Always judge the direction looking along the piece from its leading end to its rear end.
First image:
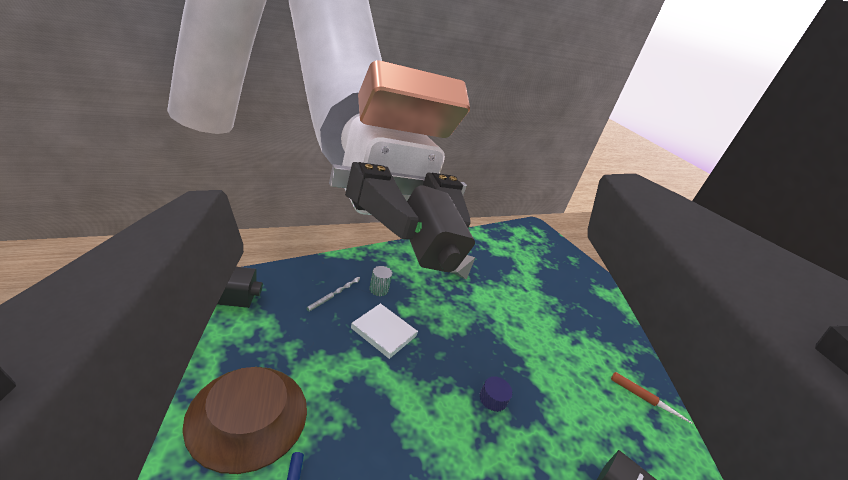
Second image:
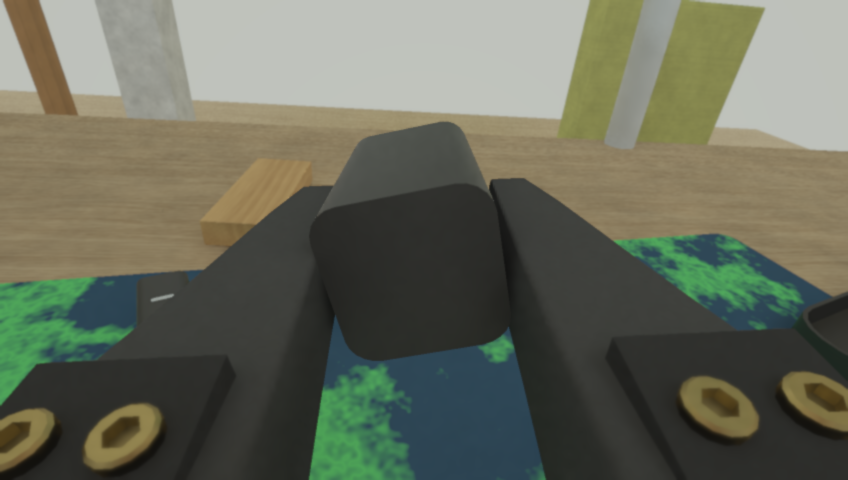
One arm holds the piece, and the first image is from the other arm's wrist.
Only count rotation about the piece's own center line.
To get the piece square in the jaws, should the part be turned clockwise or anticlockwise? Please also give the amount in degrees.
Anticlockwise, 10°
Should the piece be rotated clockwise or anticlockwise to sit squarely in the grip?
Anticlockwise
